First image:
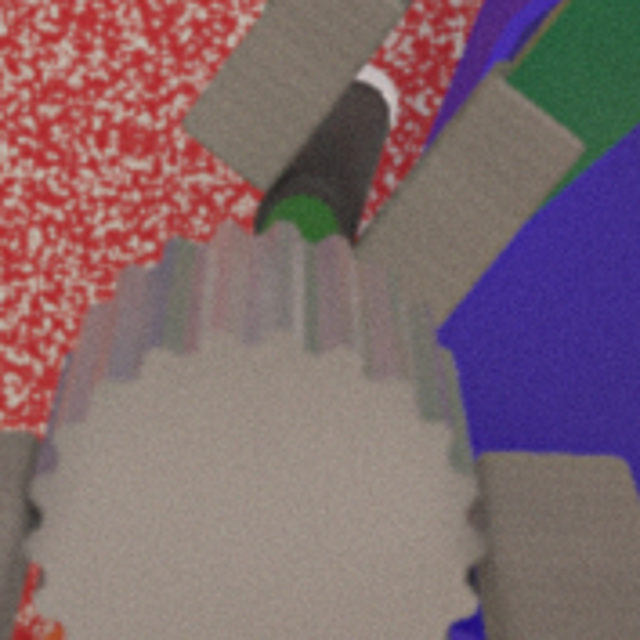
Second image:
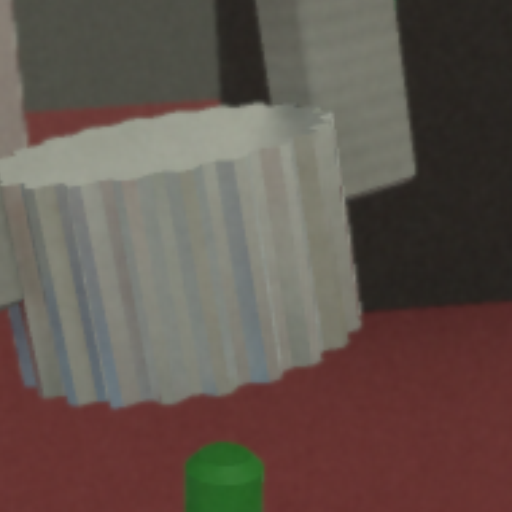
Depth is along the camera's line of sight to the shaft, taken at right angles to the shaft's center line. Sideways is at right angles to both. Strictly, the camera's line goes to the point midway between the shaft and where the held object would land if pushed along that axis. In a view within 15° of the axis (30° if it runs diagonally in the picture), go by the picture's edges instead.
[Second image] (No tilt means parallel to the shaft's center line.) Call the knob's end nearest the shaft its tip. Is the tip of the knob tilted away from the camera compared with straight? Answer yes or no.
no
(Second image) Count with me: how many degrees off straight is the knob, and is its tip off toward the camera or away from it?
4 degrees, toward the camera.
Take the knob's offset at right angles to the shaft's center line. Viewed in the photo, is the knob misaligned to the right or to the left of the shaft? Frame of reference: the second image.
Left
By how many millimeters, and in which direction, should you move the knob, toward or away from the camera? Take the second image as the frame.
2.8 mm toward the camera
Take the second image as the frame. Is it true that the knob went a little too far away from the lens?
Yes
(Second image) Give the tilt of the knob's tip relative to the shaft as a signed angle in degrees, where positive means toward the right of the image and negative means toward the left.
+11°
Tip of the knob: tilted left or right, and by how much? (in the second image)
Right by 11°
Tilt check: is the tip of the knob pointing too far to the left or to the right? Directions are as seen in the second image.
right
